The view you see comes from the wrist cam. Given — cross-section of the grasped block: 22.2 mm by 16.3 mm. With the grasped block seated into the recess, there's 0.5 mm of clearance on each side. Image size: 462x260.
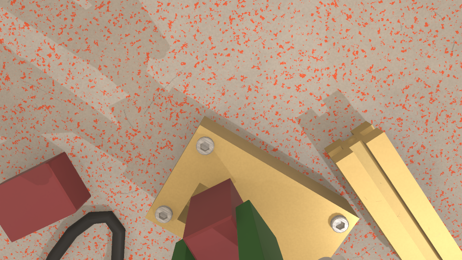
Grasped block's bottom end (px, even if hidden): [224, 211]
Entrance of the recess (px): [214, 216]
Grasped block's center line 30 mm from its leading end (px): [224, 256]
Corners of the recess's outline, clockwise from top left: [199, 182], [253, 212], [229, 248], [177, 219]
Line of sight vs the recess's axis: 26°
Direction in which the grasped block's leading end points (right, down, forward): [-0.02, -0.24, 0.97]
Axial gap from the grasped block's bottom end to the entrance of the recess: 0.8 mm
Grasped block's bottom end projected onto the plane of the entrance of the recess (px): [224, 210]
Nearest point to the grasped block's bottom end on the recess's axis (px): [214, 217]
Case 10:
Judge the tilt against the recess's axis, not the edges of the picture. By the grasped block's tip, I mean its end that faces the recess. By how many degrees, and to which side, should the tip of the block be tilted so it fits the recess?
3° to the right
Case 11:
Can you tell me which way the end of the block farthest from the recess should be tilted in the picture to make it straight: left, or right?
Left
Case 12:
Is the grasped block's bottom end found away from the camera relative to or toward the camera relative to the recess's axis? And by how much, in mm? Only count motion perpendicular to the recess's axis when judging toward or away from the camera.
Toward, 2.7 mm
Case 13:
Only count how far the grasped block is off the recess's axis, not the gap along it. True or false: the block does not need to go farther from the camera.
False
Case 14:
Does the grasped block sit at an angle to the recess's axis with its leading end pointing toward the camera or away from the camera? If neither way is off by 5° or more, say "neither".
neither
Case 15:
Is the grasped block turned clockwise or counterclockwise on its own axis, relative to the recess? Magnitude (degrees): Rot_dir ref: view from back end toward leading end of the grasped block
Clockwise, 32°
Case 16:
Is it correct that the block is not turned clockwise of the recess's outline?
No
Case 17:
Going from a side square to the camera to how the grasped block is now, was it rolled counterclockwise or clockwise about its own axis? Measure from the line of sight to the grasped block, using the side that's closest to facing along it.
Counterclockwise
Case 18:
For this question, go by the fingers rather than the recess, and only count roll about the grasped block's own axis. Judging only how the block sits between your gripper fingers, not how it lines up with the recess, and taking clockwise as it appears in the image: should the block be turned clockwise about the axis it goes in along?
No
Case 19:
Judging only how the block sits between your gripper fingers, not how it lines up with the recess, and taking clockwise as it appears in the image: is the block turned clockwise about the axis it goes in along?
Yes
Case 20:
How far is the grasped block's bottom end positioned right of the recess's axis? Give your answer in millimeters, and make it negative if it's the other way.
+3.4
